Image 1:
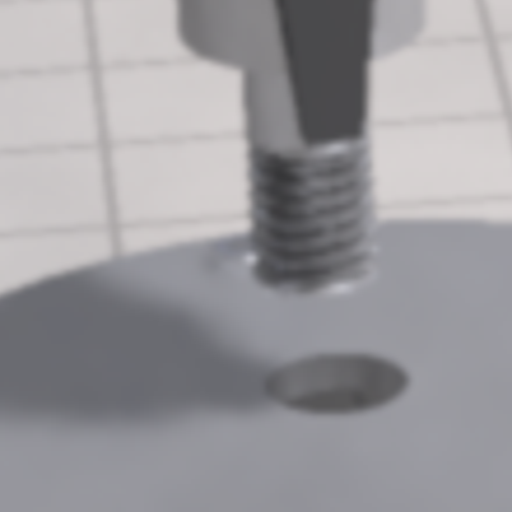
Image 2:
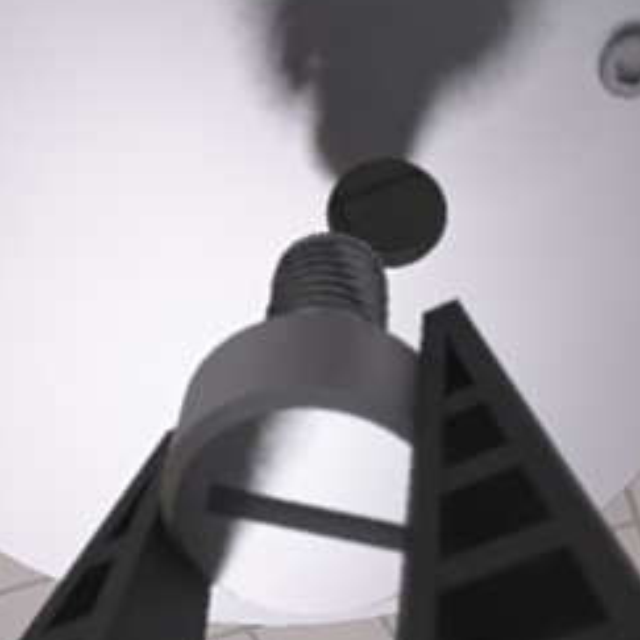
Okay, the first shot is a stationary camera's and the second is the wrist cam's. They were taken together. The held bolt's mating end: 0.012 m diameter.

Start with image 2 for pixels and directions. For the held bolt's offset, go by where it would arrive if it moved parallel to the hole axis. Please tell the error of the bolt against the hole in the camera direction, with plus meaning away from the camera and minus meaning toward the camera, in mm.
+0.7 mm
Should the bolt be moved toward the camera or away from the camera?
toward the camera
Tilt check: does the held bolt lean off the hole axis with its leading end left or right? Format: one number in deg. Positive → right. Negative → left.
0
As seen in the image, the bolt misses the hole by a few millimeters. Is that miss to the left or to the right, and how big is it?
To the left, 5.6 mm
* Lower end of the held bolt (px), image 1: (315, 273)
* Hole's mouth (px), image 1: (336, 383)
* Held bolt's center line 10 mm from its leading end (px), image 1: (310, 174)
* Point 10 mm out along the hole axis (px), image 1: (331, 286)
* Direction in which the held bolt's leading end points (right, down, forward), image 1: [0.08, 0.93, 0.37]
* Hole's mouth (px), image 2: (386, 215)
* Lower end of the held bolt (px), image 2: (330, 281)
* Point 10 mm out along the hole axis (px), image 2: (386, 258)
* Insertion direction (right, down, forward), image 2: [0.04, -0.58, 0.81]
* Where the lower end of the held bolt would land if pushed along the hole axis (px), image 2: (335, 219)
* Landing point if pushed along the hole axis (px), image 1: (323, 409)
